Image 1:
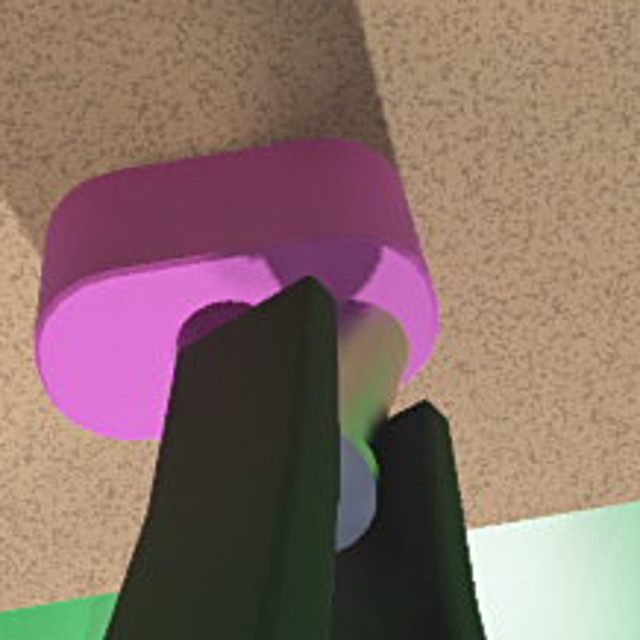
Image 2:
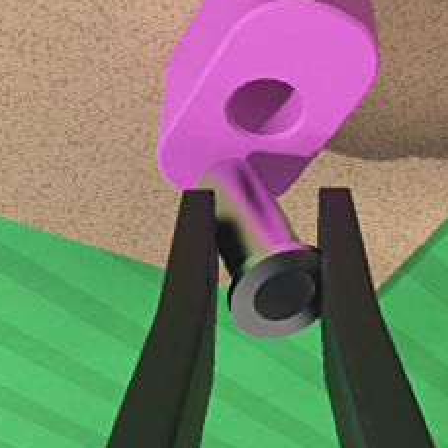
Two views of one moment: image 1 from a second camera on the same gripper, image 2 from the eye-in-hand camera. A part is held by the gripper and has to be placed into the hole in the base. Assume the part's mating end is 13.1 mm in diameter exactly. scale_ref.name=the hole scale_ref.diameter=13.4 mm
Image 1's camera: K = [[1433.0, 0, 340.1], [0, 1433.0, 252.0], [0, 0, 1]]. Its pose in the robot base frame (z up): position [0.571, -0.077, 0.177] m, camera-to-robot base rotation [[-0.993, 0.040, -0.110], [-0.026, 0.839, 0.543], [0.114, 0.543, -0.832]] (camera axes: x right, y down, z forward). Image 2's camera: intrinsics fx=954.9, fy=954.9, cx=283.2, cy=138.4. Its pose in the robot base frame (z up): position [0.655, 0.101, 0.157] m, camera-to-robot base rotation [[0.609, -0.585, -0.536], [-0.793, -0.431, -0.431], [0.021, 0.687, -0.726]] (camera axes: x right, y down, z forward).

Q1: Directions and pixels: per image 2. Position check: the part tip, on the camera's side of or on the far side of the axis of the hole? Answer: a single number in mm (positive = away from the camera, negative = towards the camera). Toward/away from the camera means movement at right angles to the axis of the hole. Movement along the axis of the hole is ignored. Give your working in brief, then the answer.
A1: Image 2: leading end at (228, 188), hole at (266, 110)
Image 1: leading end at (358, 347), hole at (229, 346)
Let g be the gap along the axis, d the offset away from image 2's camera, and s the offset to the right in image 2
s ≈ -6.7 mm
In image 2 it looks 14.3 mm out along the axis: 0.67 g + 0.75 d + 0.02 s = 14.3
In image 1 it looks 1.5 mm out along the axis: 0.6 g - 0.43 d - 0.67 s = 1.5
Solving: g = 5.4 mm, d = 14.4 mm
=> 14.4
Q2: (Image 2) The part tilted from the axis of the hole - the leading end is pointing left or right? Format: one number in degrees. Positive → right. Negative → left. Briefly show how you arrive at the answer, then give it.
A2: Leading end at (228, 188)
30 mm back along its center line: (282, 291)
If it were straight, that would be at (224, 324)
The difference has a component of 57.2 px right
At about 6.26 px/mm, that's 57.2 / 6.26 = 9.1 mm
Its rear end leans asin(9.1 / 30) = 18° that way, so its leading end points left
=> -18
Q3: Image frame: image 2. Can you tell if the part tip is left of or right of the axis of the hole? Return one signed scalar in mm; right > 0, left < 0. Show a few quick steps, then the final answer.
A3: Leading end at (228, 188), hole at (266, 110)
Gap along the axis ≈ 5.4 mm
Pushed straight in, it lands at (229, 168)
Its miss has a component of 36.9 px left
Scale that way ≈ 5.48 px/mm
Offset = 36.9 / 5.48 = 6.7 mm
=> -6.7
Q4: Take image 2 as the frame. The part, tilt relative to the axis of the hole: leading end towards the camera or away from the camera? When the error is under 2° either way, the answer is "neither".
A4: Away
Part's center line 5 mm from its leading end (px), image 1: (349, 366)
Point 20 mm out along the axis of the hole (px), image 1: (237, 450)
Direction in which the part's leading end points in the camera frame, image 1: [0.23, -0.41, 0.88]
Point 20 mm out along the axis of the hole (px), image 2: (267, 192)
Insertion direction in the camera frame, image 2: [-0.02, -0.69, 0.73]
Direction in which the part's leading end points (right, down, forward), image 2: [-0.33, -0.50, 0.80]
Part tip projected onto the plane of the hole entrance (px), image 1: (352, 322)
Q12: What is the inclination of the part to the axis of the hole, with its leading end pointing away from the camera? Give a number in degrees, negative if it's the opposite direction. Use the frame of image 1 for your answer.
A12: 10
